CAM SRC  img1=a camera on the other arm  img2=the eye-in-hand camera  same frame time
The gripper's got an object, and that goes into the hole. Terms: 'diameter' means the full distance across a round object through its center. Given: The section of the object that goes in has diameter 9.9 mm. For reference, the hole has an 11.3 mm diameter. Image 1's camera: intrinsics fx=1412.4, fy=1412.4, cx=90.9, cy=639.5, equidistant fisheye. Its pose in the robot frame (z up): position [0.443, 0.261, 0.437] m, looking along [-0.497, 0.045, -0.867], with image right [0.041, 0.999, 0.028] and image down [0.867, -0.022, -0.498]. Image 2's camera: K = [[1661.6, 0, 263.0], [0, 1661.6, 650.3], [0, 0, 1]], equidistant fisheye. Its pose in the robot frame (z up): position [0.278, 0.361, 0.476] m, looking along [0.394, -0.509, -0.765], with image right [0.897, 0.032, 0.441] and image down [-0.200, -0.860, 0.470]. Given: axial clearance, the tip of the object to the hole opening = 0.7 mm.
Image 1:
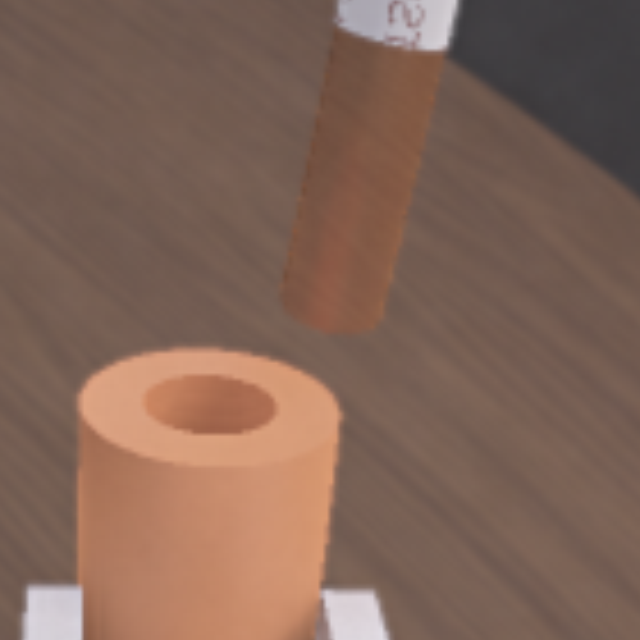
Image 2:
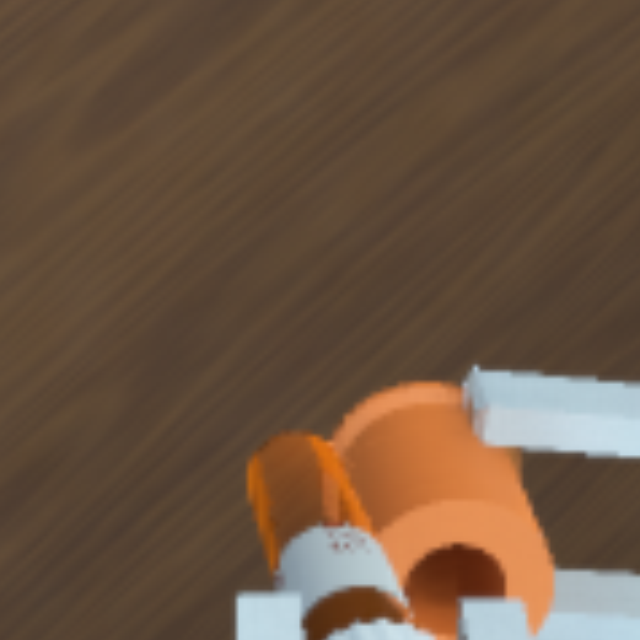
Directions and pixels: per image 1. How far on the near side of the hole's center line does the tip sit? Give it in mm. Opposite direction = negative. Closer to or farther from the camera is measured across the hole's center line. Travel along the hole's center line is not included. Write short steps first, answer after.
Image 1: tip at (328, 313), hole at (209, 403)
Image 2: tip at (293, 475), hole at (455, 590)
Let g be the gap along the axis, d the offset away from image 1's camera, and s the offset to the right in image 1
s ≈ 10.0 mm
In image 1 it looks 9.5 mm out along the axis: 0.89 g + 0.45 d - 0.02 s = 9.5
In image 2 it looks -12.4 mm across the axis (right is positive): -0.86 d + 0.51 s = -12.4
Solving: g = 0.6 mm, d = 20.3 mm
So: -20.3
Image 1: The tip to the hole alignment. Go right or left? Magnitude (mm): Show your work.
Tip at (328, 313), hole at (209, 403)
Gap along the axis ≈ 0.7 mm
Pushed straight in, it lands at (327, 319)
Its miss has a component of 110.7 px right
Scale that way ≈ 11.11 px/mm
Offset = 110.7 / 11.11 = 10.0 mm
So: Left, 10.0 mm
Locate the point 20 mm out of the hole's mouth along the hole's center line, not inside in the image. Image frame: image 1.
(222, 176)
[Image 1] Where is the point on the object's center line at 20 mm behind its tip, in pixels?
(372, 119)
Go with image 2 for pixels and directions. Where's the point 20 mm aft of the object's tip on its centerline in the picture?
(319, 543)
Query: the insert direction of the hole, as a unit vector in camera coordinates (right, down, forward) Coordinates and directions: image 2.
[-0.04, -0.51, 0.86]
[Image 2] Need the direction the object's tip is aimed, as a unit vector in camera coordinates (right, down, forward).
[-0.10, -0.41, 0.91]
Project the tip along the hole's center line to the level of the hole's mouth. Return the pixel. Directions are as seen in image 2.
(293, 472)
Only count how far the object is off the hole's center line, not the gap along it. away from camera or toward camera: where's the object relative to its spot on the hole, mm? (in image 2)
toward camera, 17.9 mm
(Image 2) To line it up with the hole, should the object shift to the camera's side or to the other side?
the other side
